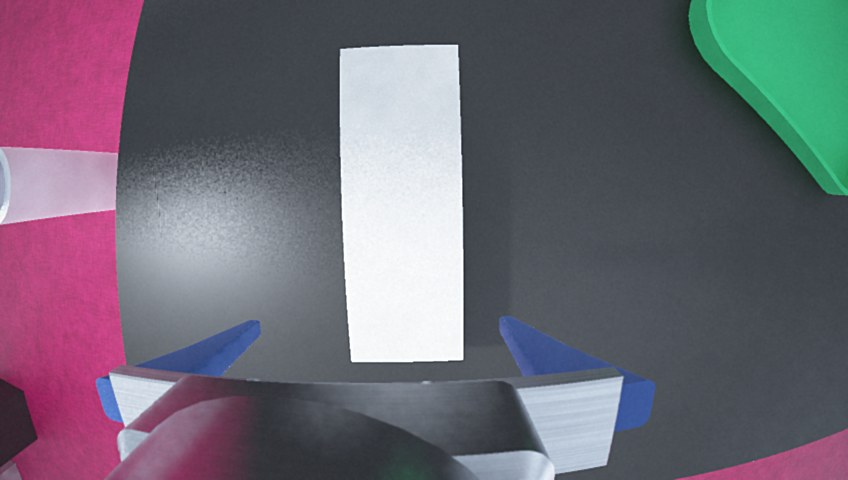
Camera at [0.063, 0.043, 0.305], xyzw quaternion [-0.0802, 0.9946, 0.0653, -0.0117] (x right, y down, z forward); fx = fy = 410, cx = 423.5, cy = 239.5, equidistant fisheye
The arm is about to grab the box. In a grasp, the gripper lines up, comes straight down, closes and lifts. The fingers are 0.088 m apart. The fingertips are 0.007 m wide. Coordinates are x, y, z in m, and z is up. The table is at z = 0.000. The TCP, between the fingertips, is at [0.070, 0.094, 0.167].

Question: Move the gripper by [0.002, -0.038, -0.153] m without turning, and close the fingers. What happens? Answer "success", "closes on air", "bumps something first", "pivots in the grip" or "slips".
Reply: success

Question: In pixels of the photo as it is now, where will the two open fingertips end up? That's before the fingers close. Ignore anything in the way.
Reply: [342, 205] and [465, 201]

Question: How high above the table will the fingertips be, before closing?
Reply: 0.014 m
